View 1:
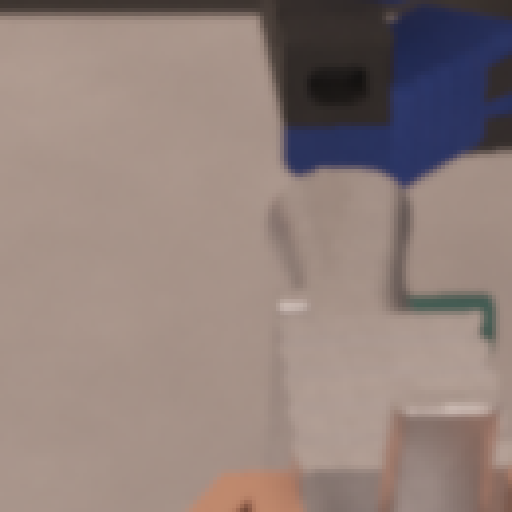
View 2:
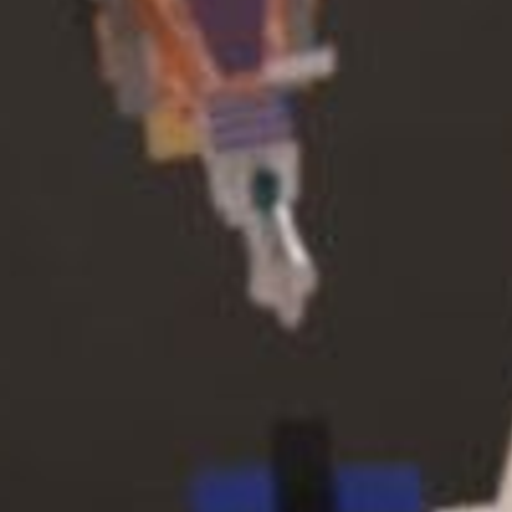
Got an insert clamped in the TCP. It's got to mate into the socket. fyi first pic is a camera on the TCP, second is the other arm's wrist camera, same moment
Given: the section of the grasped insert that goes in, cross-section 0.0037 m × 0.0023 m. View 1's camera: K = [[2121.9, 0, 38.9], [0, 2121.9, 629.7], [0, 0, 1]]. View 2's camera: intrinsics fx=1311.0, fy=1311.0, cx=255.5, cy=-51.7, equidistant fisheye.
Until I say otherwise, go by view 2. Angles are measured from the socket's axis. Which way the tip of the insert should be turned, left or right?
It should be turned to the left.
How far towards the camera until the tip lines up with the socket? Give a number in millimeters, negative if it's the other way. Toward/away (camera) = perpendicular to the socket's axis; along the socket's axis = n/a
+2.1
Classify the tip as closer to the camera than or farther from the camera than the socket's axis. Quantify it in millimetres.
2.1 mm farther
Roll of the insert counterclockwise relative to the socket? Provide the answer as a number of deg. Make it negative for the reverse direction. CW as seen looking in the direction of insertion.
-1
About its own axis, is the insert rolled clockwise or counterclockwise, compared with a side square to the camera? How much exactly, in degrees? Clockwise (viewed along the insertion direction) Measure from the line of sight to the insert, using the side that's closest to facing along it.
Unclear from this view: probably between 20° clockwise and 53° counterclockwise. A closer look or another angle would help.
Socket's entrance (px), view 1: [338, 86]
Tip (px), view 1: [329, 176]
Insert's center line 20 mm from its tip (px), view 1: [365, 369]
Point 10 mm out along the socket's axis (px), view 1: [353, 139]
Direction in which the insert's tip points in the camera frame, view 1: [0.00, -0.69, 0.72]
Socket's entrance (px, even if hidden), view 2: [298, 432]
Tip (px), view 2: [293, 322]
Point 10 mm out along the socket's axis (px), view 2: [295, 355]
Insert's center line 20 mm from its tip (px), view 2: [259, 192]
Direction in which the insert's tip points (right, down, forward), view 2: [0.19, 0.64, -0.74]
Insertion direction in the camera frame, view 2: [0.02, 0.64, -0.77]
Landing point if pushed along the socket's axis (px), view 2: [297, 441]
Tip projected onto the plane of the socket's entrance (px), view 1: [307, 88]
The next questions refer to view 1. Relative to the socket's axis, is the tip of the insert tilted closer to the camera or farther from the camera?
Closer
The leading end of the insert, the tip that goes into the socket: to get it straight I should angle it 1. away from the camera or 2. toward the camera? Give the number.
1
